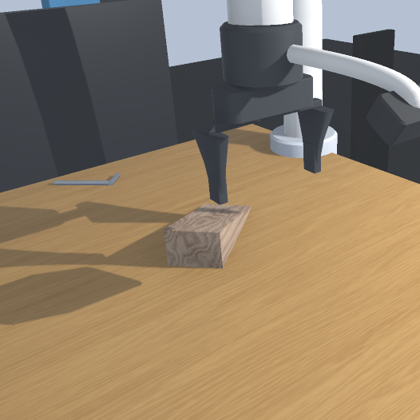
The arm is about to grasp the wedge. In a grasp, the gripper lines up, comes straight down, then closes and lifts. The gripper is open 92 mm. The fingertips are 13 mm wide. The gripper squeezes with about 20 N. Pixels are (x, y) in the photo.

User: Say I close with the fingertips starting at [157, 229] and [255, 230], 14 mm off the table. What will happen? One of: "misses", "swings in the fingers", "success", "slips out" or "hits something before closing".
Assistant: success
